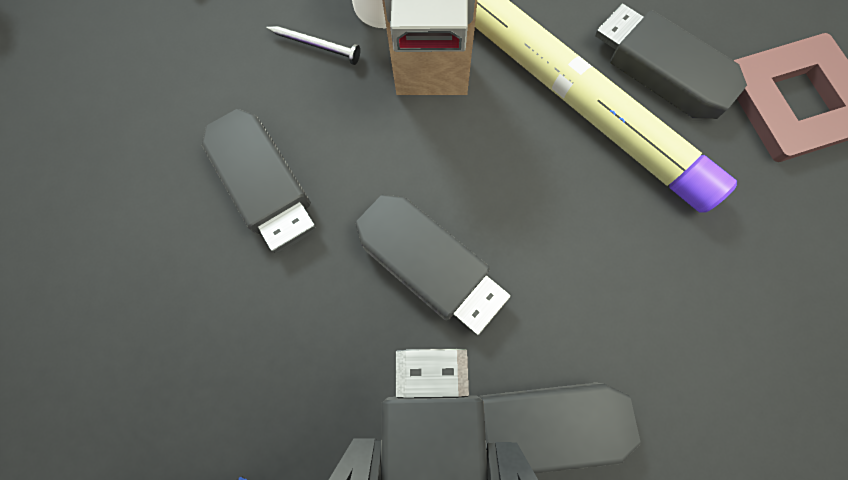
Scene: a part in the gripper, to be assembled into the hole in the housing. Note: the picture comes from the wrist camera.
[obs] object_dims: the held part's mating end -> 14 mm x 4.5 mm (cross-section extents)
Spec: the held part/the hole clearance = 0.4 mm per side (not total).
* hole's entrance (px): (429, 40)
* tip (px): (431, 349)
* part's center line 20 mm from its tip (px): (433, 459)
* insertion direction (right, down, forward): [0.02, -0.96, 0.28]
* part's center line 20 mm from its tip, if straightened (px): (429, 459)
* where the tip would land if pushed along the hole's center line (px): (436, 40)
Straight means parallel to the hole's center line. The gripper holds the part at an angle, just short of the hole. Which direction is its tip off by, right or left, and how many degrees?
Left, 2.2 degrees
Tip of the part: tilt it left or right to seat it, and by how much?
Right by 2.2°
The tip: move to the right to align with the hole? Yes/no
no
